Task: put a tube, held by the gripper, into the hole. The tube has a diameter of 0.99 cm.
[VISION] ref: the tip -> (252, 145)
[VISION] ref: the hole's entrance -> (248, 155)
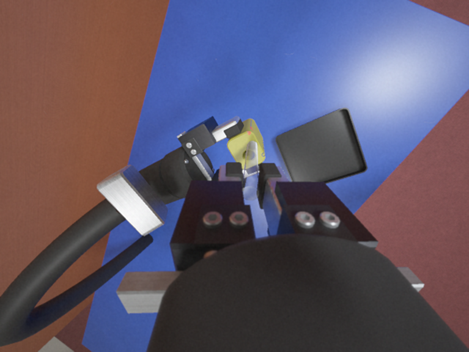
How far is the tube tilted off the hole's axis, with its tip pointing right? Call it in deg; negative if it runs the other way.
0
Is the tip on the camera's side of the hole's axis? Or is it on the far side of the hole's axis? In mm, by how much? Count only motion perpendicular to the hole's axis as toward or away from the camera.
Camera's side, 10.4 mm
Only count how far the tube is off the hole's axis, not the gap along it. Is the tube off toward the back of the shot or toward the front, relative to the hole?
Toward the front
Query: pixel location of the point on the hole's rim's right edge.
(254, 155)
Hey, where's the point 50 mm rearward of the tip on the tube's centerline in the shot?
(251, 171)
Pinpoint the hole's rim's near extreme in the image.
(249, 150)
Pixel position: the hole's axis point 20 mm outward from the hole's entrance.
(248, 164)
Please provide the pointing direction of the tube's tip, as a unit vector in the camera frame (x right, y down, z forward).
[0.10, -0.49, 0.87]
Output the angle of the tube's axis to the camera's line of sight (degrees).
20°
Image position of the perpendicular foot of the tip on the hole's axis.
(248, 155)
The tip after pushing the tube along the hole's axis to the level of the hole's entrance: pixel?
(252, 145)
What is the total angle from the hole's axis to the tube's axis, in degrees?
0°
